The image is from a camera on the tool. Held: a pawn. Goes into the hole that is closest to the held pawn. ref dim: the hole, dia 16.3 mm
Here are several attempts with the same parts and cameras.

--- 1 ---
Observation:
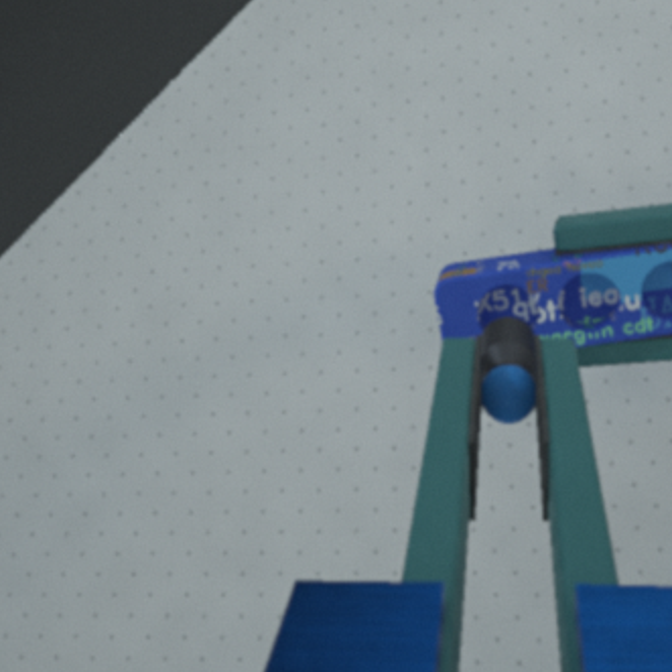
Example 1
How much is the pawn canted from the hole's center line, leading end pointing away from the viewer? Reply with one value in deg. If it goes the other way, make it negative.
-7
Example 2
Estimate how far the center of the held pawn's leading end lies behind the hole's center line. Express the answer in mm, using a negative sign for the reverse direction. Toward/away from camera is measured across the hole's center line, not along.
-2.5
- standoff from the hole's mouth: 26.5 mm

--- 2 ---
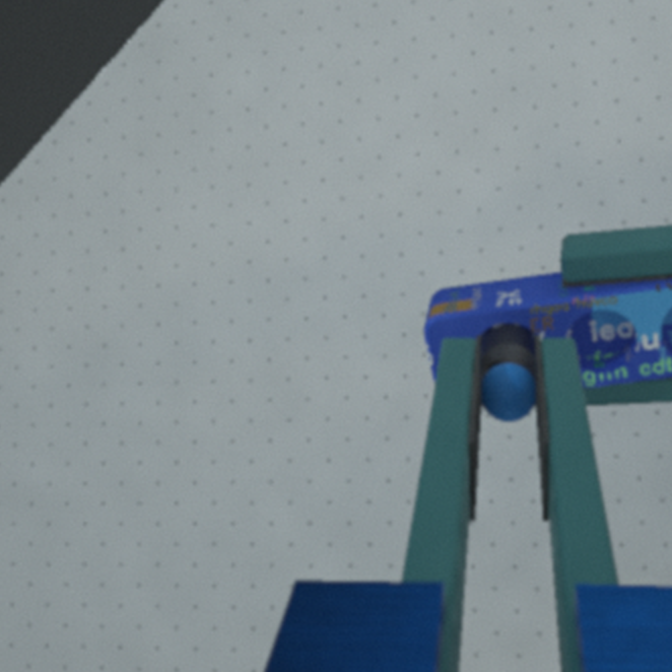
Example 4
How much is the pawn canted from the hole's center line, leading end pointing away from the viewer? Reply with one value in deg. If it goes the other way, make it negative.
6
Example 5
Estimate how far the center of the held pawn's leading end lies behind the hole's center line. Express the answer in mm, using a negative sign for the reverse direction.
-2.2
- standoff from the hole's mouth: 1.9 mm

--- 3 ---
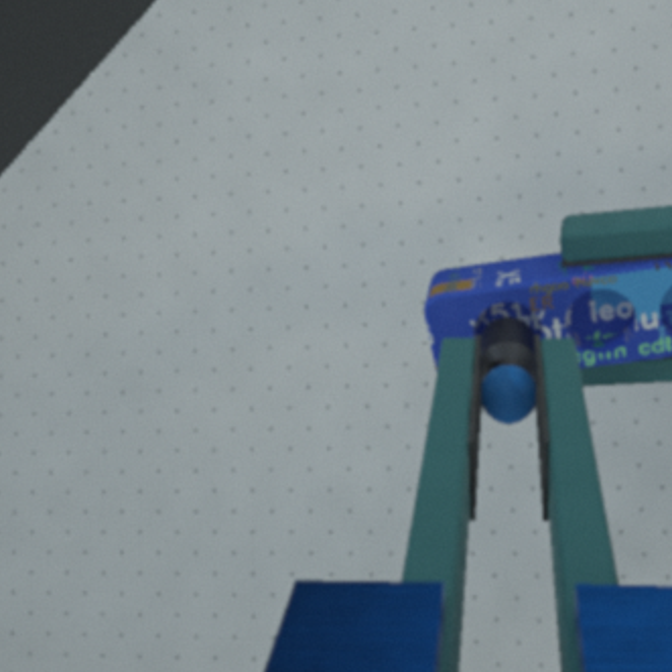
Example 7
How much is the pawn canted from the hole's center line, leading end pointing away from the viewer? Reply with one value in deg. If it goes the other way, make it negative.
0
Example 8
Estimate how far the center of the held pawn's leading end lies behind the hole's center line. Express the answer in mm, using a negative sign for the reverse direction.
0.0
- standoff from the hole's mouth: 3.7 mm

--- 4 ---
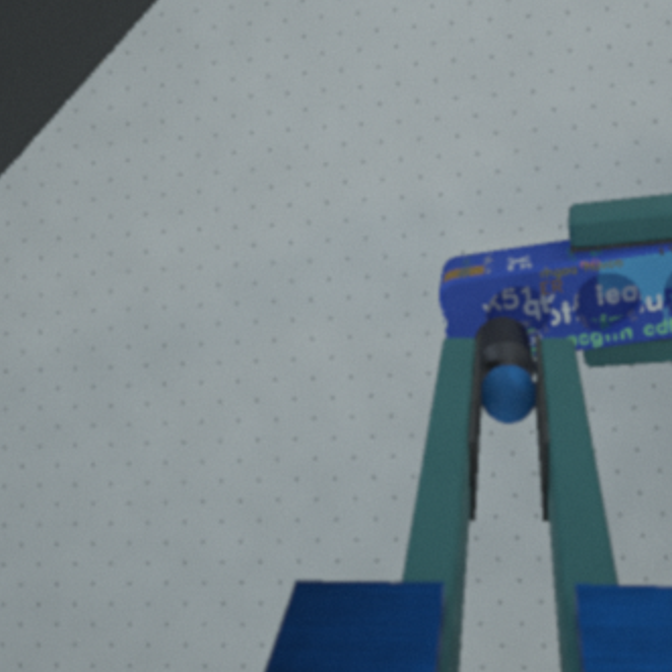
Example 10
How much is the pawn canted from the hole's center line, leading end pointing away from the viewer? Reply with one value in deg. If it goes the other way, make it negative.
0
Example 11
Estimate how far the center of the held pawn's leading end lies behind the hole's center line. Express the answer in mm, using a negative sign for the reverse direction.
0.0
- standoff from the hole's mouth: 12.0 mm

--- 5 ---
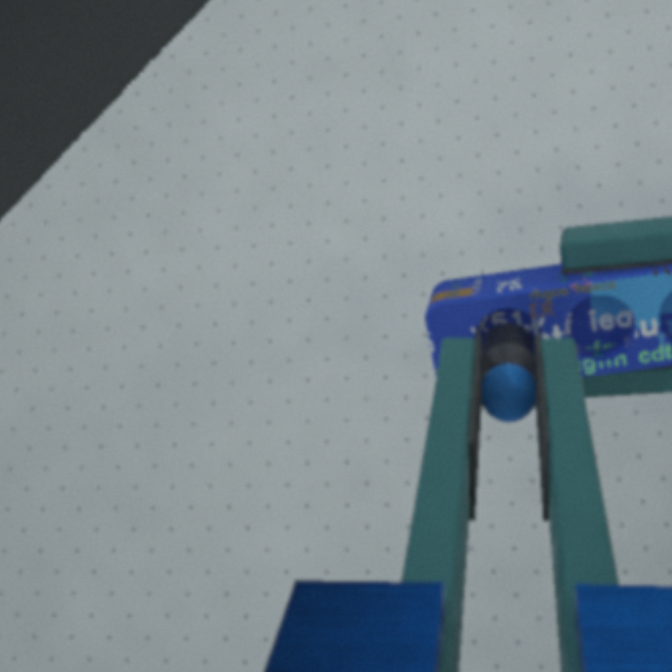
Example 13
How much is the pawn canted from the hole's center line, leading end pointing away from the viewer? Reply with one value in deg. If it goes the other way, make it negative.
0
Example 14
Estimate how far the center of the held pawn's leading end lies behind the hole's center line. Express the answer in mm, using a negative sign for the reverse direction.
0.0
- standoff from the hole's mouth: 4.3 mm

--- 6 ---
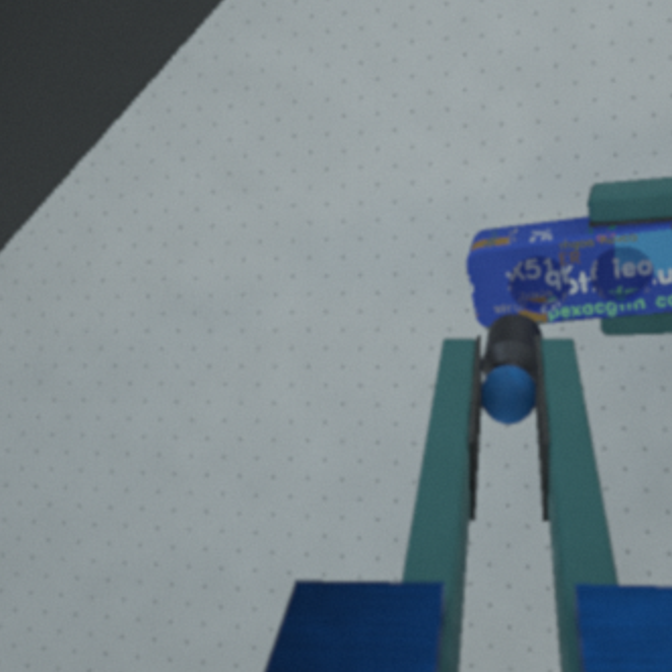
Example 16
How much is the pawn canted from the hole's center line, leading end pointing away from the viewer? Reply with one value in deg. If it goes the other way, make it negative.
-3
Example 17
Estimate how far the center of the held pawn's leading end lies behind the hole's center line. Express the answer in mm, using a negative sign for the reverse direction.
0.6
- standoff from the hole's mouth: 29.2 mm

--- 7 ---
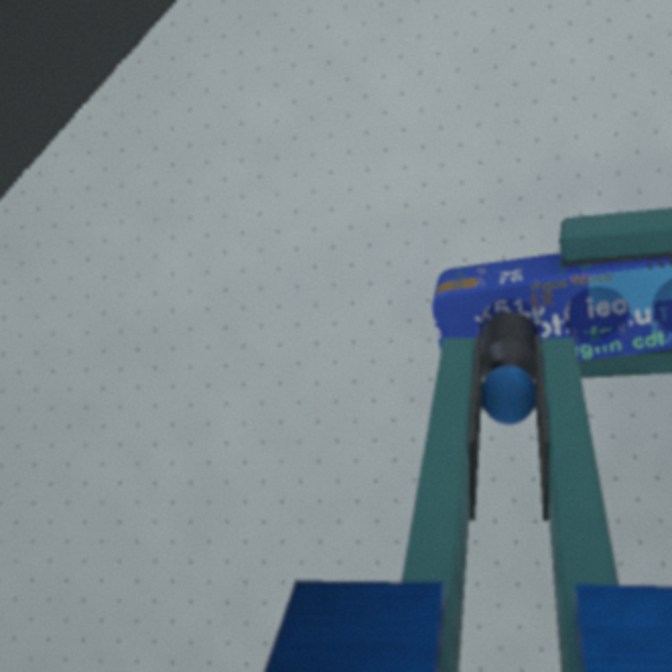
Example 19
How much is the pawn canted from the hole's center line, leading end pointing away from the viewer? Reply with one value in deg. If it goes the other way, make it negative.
-5
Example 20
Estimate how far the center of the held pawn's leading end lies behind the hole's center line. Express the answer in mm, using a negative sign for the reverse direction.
-5.8
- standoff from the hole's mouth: 14.5 mm

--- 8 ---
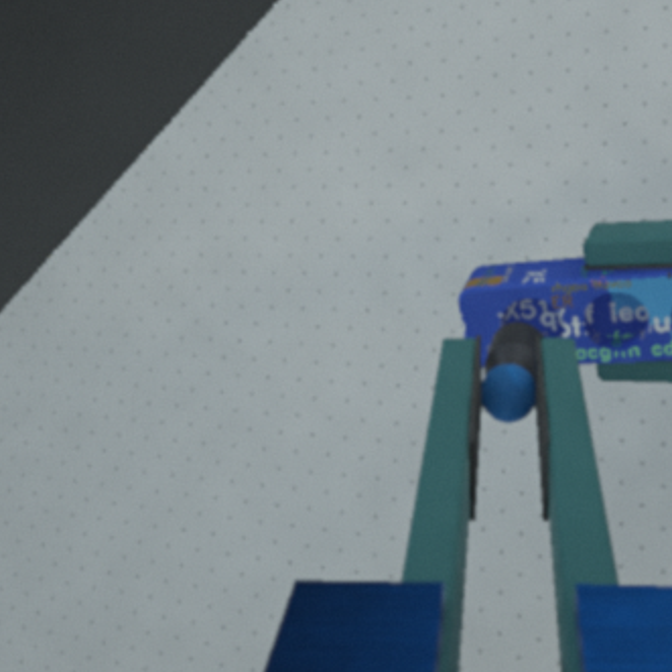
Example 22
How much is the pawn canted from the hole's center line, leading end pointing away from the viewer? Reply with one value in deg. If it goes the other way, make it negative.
5
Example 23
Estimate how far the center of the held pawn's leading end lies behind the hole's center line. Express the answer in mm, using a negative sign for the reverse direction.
-5.7
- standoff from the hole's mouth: 22.1 mm
